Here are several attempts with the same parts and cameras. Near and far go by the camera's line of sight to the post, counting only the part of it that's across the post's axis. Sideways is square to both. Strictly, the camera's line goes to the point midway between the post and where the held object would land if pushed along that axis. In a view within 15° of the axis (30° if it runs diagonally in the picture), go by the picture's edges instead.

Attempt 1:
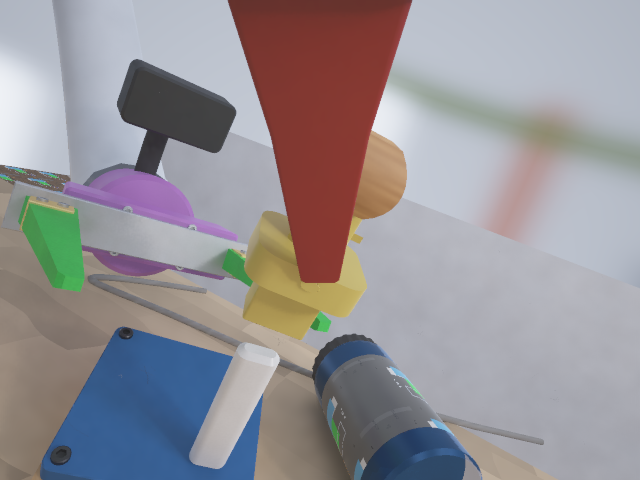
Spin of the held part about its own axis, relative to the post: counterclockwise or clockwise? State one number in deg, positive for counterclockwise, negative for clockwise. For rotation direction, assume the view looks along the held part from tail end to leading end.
0

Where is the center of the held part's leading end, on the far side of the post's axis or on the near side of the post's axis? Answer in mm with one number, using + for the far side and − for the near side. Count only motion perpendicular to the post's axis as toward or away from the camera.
+3
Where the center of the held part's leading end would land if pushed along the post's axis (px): (260, 342)
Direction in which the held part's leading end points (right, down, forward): [-0.47, 0.81, 0.35]

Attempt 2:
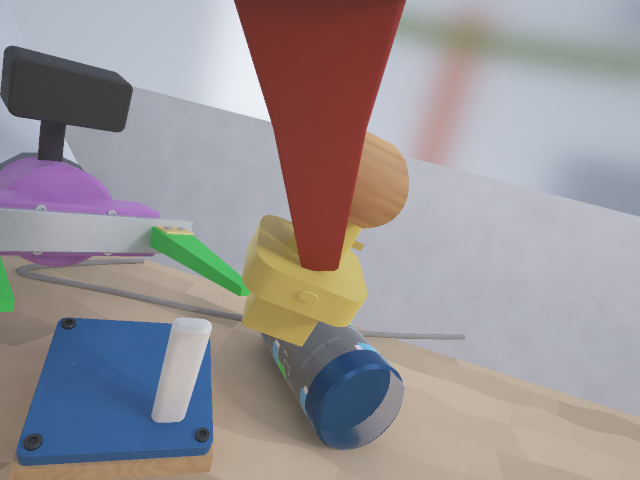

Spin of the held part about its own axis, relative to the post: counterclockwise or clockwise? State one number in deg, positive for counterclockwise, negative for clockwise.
-14

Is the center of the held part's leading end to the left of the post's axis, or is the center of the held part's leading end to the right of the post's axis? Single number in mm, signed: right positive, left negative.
+28

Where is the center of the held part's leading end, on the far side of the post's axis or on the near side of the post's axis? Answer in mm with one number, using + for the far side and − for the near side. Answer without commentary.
-17
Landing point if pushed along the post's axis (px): (250, 376)
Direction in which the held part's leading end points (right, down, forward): [-0.46, 0.79, 0.40]

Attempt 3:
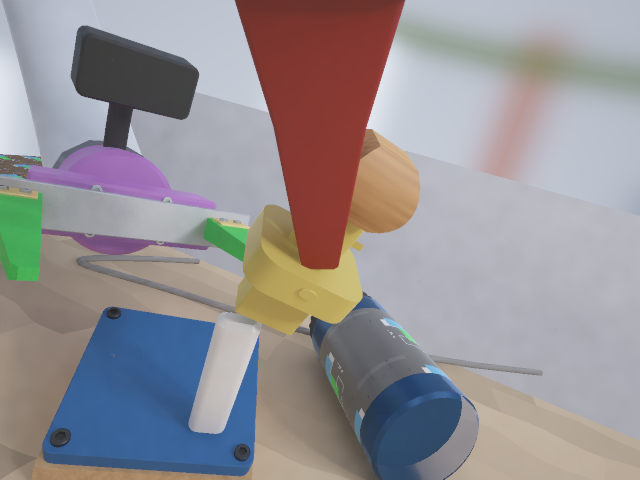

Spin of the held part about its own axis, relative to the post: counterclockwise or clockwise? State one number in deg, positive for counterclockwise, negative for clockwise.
-2

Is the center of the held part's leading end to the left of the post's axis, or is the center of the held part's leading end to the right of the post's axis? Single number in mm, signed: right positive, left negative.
+7

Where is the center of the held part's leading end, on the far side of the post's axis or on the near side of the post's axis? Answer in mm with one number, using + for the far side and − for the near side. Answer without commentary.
+2
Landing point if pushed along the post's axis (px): (260, 320)
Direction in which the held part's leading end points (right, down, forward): [-0.57, 0.70, 0.43]

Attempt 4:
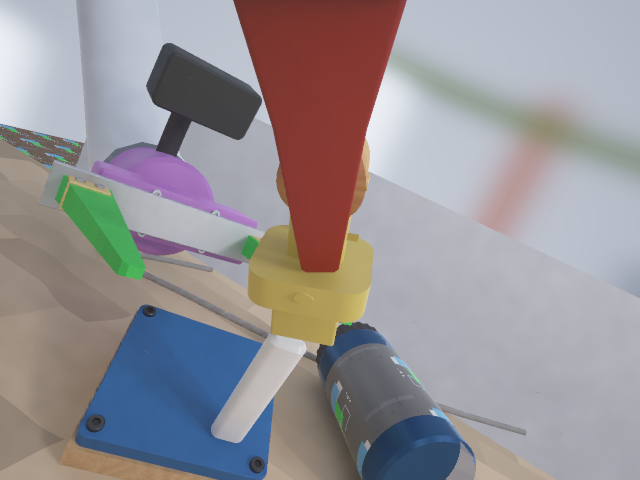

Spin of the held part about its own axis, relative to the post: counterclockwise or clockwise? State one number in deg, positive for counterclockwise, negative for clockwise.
-10

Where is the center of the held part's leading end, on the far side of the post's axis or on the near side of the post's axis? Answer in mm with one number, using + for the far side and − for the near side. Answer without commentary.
-5
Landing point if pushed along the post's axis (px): (288, 350)
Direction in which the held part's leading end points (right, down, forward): [-0.12, 0.86, 0.50]

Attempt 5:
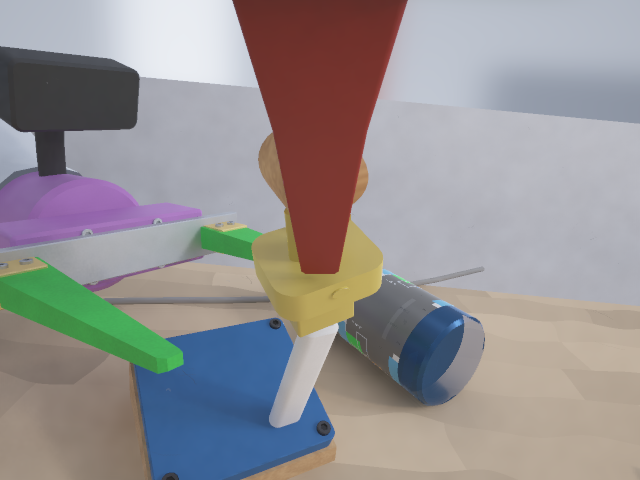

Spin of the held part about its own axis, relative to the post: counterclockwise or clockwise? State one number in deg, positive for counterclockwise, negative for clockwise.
0

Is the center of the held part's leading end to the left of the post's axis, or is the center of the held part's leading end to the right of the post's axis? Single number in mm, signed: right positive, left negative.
-2

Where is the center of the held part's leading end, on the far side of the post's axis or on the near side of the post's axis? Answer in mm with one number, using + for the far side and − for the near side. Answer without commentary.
-2
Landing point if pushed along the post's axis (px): (314, 325)
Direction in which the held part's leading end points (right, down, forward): [0.04, 0.79, 0.61]
